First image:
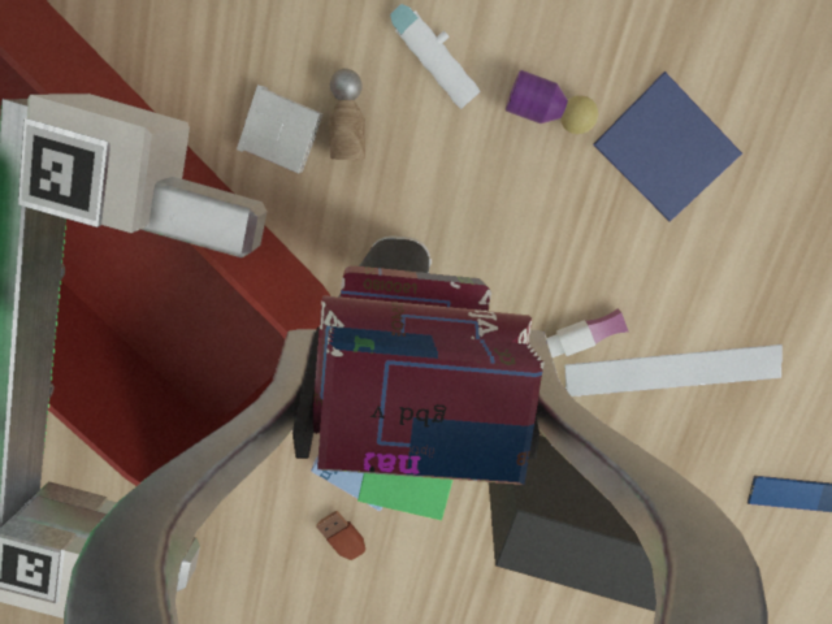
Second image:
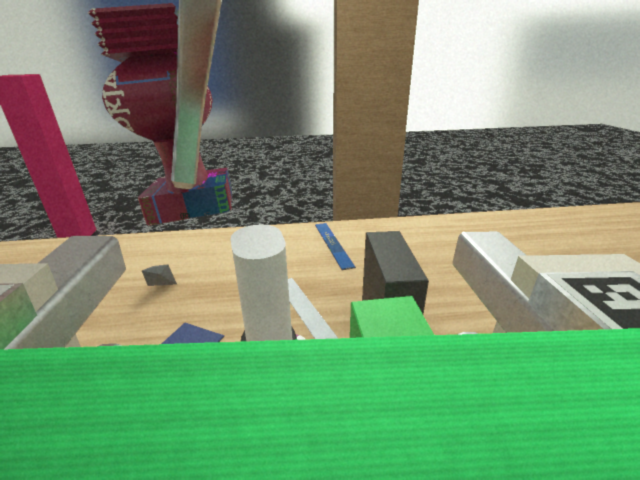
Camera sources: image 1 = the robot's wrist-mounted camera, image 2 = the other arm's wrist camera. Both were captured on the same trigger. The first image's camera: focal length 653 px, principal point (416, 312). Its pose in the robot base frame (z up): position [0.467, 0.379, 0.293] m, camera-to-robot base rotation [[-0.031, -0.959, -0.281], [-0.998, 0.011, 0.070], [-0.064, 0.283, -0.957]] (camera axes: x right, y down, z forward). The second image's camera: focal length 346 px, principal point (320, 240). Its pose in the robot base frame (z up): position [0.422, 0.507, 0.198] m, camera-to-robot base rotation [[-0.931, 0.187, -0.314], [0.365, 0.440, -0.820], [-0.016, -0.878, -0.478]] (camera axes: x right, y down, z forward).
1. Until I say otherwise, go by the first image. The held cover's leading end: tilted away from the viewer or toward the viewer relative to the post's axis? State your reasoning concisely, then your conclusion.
Leading end at (409, 325)
50 mm back along its center line: (428, 408)
If it were straight, that would be at (385, 425)
The difference has a component of 28.1 px toward the viewer
At about 6.02 px/mm, that's 28.1 / 6.02 = 4.7 mm
Its tail end leans asin(4.7 / 50) = 5° that way, so its leading end points away from the viewer
Final answer: Away

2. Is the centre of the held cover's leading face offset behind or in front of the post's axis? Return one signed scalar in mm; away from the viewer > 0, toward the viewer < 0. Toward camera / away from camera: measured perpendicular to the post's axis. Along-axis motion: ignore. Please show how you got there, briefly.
The first image: leading end at (409, 325), post at (348, 380)
The second image: leading end at (194, 205), post at (257, 240)
Let g be the gap along the axis, d the offset away from the first image's camera, and s the offset to the right in the first image
s ≈ 9.4 mm
In the first image it looks -16.6 mm out along the axis: 0.41 g + 0.91 d - 0.06 s = -16.6
In the second image it looks 14.2 mm out along the axis: 0.88 g - 0.09 d + 0.46 s = 14.2
Solving: g = 9.0 mm, d = -21.7 mm
Final answer: -21.7

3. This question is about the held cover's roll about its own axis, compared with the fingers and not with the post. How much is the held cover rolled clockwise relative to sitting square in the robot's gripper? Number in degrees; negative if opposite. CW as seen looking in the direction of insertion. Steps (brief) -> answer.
Across its leading end, its midline runs from (339, 319) to (478, 331)
Square in the fingers, that would run from (339, 326) to (478, 324)
So it's rolled about 6° clockwise
Final answer: 6

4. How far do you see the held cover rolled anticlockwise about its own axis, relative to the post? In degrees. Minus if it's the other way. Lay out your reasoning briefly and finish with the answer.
Across its leading end, its midline runs from (339, 319) to (478, 331)
Matched to the post, that would run from (339, 322) to (478, 328)
So it's rolled about 3° clockwise
Final answer: -3

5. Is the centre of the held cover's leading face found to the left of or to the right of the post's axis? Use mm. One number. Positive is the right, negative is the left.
9.4

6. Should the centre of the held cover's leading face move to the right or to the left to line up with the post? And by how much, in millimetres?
Left, 9.4 mm

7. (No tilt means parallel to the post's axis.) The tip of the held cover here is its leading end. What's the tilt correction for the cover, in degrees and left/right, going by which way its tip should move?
6° right
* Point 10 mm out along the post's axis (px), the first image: (341, 397)
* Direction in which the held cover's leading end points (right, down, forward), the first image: [-0.07, -0.23, 0.97]
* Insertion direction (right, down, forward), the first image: [0.06, -0.28, 0.96]
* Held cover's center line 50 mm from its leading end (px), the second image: (150, 35)
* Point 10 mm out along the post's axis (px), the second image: (254, 212)
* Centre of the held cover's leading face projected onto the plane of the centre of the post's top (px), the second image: (199, 228)
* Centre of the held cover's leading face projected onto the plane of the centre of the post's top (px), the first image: (412, 314)

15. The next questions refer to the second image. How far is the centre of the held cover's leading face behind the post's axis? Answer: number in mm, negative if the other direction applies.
15.1

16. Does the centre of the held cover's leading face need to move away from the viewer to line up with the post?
No

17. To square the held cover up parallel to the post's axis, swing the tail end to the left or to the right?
Right

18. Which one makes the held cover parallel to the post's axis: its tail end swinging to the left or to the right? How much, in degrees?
Right, 3 degrees
